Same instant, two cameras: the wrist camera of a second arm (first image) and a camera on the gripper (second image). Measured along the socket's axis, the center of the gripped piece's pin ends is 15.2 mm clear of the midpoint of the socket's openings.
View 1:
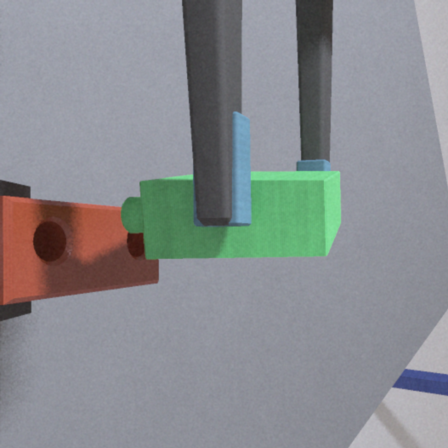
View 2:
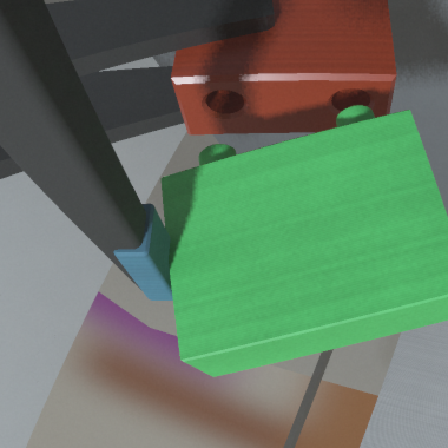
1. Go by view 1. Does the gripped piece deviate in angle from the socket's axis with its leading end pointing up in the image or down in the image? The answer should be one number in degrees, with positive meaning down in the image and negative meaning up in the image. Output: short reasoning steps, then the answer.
Leading end at [156, 207]
30 mm back along its center line: [275, 206]
If it were straight, that would be at [268, 204]
The difference has a component of 2.1 px down in the image
At about 3.94 px/mm, that's 2.1 / 3.94 = 0.5 mm
Its rear end leans asin(0.5 / 30) = 1° that way, so its leading end points up in the image
=> -1
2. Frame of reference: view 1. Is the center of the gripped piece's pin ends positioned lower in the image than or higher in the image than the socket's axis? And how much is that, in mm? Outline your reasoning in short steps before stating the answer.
Leading end at [156, 207], socket at [101, 241]
Gap along the axis ≈ 15.2 mm
Pushed straight in, it lands at [101, 209]
Its miss has a component of 31.6 px up in the image
Scale that way ≈ 3.86 px/mm
Offset = 31.6 / 3.86 = 8.2 mm
=> 8.2 mm higher
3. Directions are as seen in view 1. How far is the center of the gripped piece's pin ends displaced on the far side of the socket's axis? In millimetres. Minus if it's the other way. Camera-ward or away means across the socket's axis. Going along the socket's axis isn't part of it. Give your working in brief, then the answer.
View 1: leading end at [156, 207], socket at [101, 241]
View 2: leading end at [284, 133], socket at [287, 103]
Let g be the gap along the axis, d the offset away from view 1's camera, and s the offset downward in view 1
s ≈ -8.2 mm
In view 1 it looks 12.0 mm out along the axis: 0.78 g + 0.62 d + 0.02 s = 12.0
In view 2 it looks -0.4 mm across the axis (right is positive): 0.99 d + 0.11 s = -0.4
Solving: g = 15.2 mm, d = 0.5 mm
=> 0.5
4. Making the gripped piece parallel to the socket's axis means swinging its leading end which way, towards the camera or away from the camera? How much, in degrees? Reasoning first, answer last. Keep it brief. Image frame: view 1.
If it were straight, the gripped piece would be seen about 56° from end-on
It's seen about 68° from end-on
Its rear end leans 68 - 56 = 12° away from the camera, so its leading end points towards the camera
=> 12° away
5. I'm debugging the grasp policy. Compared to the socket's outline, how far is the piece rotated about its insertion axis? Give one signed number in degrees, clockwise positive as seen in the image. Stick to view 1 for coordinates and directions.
-10°
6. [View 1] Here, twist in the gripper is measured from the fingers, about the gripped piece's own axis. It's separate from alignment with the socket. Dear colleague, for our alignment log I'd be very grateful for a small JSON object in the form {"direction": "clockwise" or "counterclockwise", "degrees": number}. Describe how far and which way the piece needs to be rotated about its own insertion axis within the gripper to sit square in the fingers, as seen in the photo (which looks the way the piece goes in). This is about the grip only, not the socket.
{"direction": "clockwise", "degrees": 10}
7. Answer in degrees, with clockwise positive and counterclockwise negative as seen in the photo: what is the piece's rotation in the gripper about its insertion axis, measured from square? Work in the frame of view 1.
-10°
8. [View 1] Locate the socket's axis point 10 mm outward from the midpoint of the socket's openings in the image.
[137, 240]
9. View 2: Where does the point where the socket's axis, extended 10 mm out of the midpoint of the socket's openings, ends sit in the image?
[286, 137]
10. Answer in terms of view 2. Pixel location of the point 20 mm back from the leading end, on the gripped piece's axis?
[302, 215]
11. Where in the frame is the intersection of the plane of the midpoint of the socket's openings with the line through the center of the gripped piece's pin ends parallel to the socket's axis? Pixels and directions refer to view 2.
[286, 80]
